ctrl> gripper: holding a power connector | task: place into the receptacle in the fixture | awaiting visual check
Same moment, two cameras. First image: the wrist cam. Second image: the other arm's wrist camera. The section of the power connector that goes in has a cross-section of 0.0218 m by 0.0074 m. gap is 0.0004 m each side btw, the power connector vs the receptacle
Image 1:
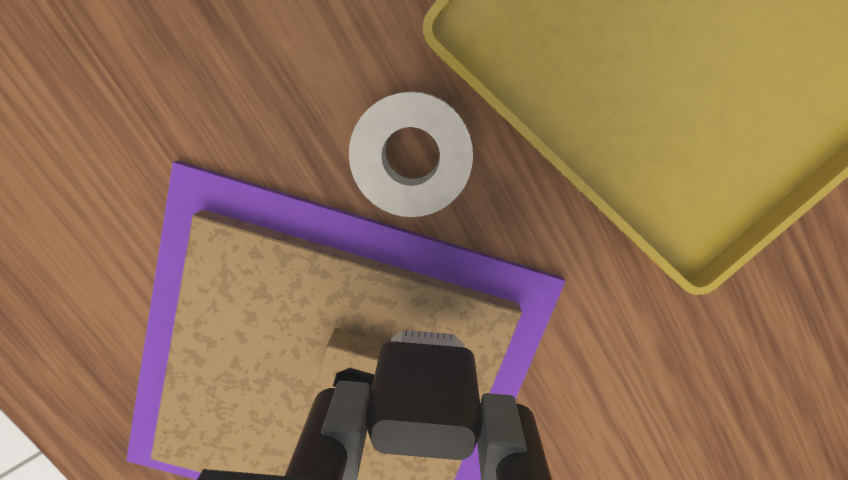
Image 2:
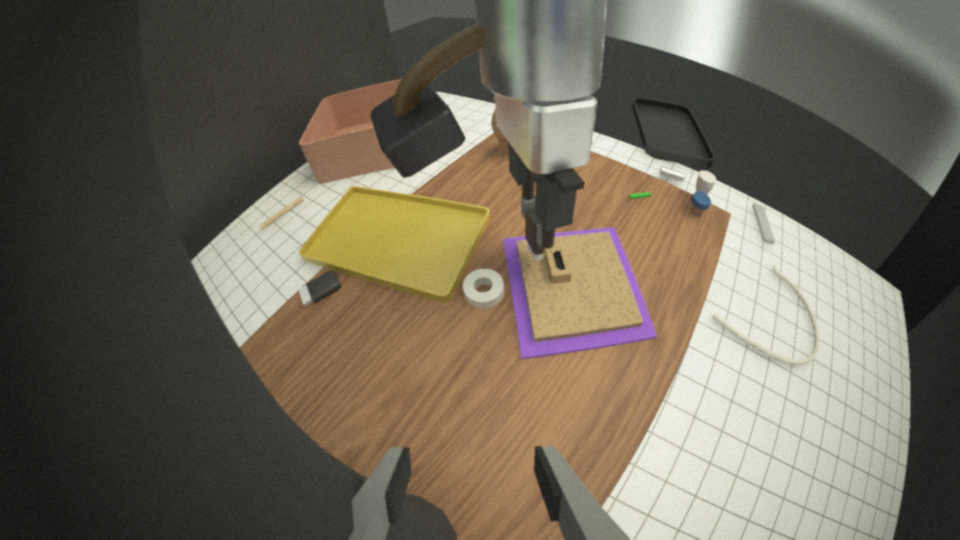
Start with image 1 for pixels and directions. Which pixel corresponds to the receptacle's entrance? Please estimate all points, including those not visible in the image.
(370, 385)
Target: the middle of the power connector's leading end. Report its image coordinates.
(427, 342)
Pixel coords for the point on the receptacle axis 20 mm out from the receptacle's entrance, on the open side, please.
(361, 426)
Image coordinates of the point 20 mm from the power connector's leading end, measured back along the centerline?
(425, 380)
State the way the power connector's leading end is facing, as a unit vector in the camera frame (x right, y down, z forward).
[0.03, -0.30, 0.95]
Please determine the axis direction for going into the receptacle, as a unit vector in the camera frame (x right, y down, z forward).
[0.03, -0.30, 0.95]
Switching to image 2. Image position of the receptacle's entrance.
(558, 260)
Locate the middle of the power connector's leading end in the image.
(534, 251)
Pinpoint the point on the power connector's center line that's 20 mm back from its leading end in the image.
(534, 236)
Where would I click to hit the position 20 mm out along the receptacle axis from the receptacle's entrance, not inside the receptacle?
(560, 245)
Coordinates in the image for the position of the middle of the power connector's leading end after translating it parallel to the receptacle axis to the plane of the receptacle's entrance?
(534, 252)
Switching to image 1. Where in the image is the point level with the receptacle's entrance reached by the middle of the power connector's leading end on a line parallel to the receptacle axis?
(427, 340)
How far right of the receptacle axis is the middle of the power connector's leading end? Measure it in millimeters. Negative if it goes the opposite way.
+15.3
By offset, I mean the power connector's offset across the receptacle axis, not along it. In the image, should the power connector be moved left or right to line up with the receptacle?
Left
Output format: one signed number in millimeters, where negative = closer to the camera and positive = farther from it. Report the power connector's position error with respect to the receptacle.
-18.1
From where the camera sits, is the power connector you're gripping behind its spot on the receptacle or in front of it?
In front
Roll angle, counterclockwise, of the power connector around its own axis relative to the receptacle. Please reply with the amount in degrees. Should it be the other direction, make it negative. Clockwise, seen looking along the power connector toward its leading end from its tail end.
+13
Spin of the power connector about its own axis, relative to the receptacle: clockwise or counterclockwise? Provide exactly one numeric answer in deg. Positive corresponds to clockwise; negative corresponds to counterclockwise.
-13
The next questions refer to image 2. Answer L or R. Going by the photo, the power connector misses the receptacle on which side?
L
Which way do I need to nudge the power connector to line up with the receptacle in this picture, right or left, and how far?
Right, 22.8 mm
